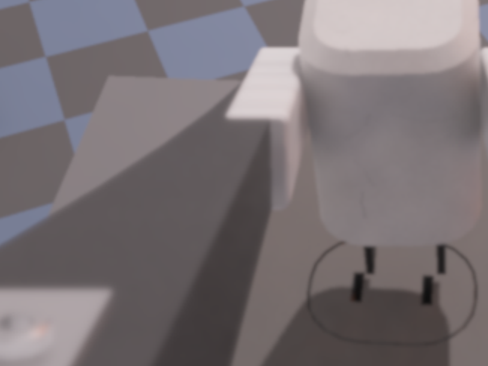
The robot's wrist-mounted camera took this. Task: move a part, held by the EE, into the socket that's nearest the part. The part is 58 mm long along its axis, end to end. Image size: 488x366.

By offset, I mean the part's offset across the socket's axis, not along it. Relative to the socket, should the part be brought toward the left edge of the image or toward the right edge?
It should be brought toward the left edge.
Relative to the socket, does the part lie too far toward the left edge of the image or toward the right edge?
It lies too far toward the right edge.
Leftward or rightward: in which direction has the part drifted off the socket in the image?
Rightward
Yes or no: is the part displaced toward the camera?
No
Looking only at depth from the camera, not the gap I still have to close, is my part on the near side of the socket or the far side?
It's on the far side.
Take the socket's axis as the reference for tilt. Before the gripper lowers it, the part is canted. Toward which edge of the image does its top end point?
Left
